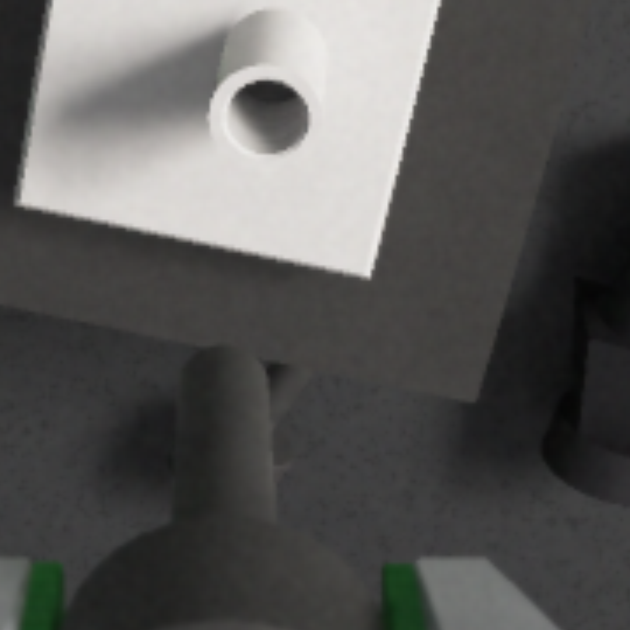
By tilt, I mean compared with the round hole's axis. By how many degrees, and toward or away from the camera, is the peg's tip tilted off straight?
6 degrees, away from the camera.

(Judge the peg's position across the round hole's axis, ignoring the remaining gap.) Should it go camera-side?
No.

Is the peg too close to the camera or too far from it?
Too close

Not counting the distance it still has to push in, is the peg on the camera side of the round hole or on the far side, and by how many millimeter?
On the camera side, 1.6 mm.

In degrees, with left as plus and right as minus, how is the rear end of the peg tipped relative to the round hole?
-3°

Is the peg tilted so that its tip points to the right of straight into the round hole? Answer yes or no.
no
